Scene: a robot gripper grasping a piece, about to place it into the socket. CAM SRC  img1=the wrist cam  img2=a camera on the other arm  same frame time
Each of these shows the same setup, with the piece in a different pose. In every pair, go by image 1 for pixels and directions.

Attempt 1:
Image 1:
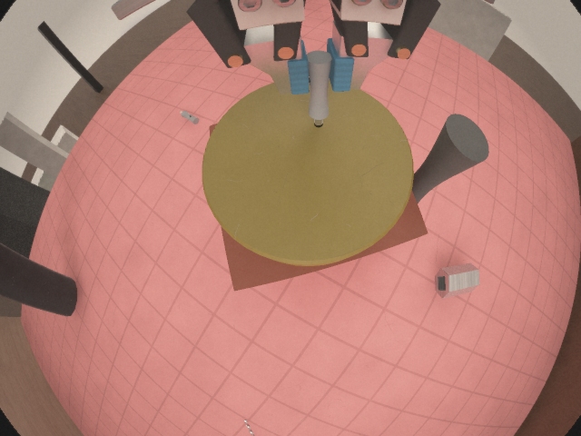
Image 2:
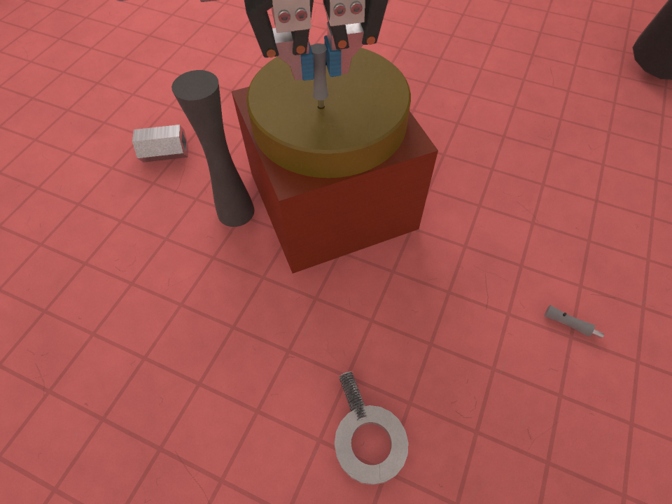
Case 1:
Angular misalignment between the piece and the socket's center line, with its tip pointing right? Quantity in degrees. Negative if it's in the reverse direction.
0.0

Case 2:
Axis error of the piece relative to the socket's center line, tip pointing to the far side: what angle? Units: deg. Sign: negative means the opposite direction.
0.0

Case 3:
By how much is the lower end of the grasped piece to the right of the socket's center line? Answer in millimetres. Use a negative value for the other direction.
0.0
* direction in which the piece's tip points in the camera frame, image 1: [0.09, 0.26, 0.96]

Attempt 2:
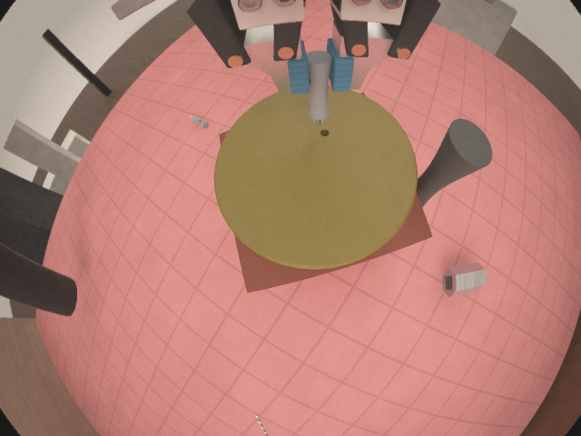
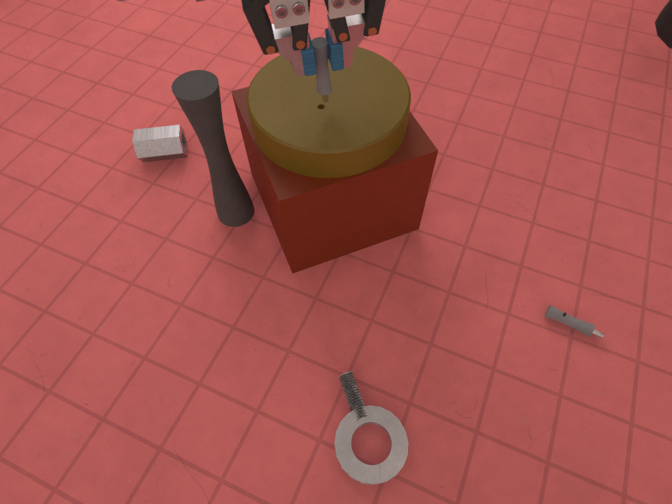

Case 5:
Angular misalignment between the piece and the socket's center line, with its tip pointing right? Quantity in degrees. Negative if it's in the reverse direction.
-3.2

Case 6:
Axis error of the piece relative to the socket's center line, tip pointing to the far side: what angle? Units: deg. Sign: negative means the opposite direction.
-0.9

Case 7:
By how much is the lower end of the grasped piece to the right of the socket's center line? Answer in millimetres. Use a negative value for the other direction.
-2.7
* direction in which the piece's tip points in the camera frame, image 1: [0.09, 0.26, 0.96]

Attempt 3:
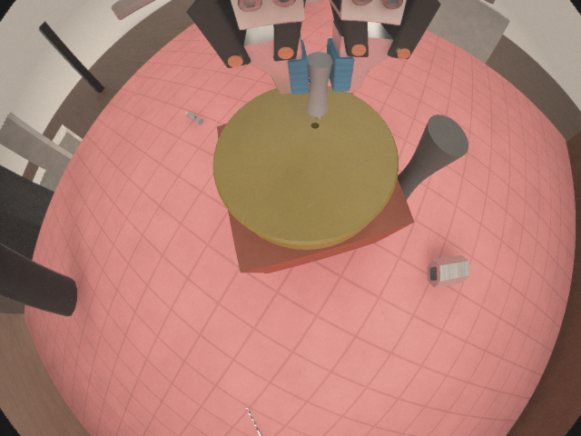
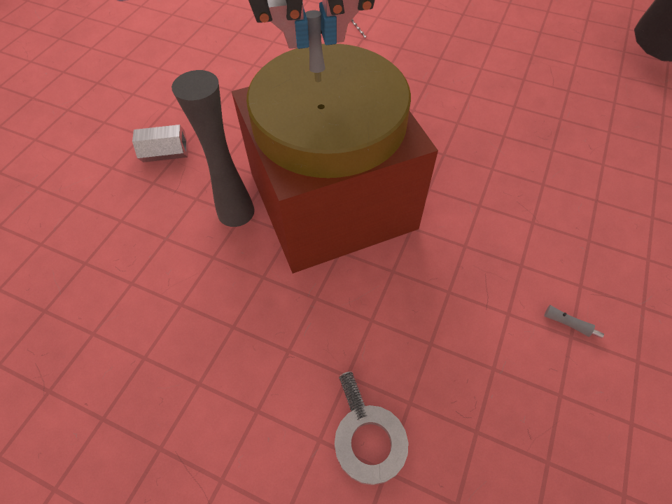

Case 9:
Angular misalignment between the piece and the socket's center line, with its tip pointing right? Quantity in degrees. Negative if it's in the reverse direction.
-1.7

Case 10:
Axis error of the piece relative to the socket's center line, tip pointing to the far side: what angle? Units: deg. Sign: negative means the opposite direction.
6.9

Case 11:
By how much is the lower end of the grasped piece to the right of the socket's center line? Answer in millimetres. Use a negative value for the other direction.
0.8
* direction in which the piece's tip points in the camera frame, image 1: [0.06, 0.14, 0.99]

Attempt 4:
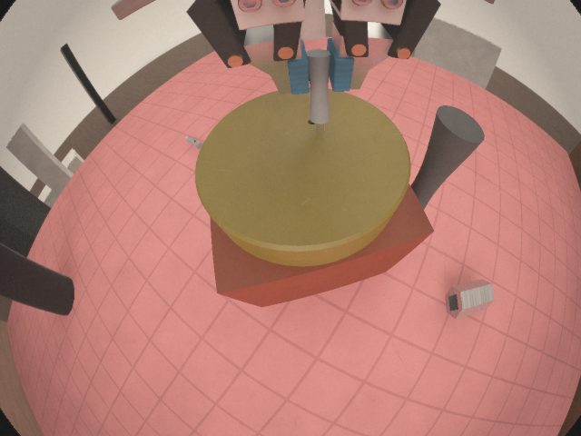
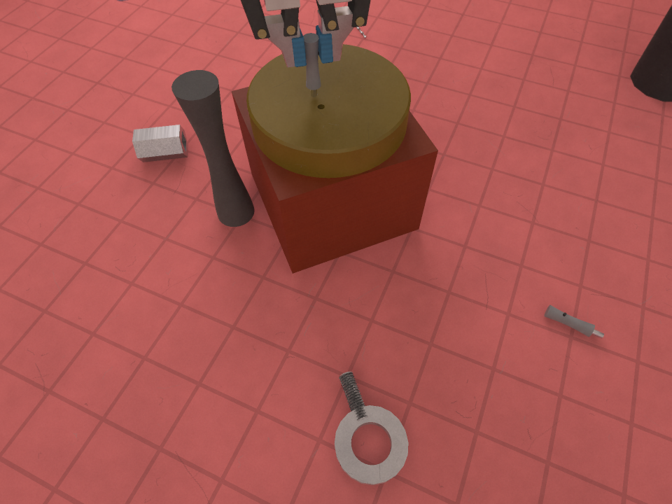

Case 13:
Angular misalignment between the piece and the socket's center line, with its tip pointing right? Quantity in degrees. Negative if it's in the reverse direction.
0.0

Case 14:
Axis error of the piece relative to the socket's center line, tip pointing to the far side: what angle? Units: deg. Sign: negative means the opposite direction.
0.0

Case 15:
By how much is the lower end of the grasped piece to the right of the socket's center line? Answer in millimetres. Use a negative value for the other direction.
3.6
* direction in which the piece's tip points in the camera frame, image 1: [0.10, 0.46, 0.88]
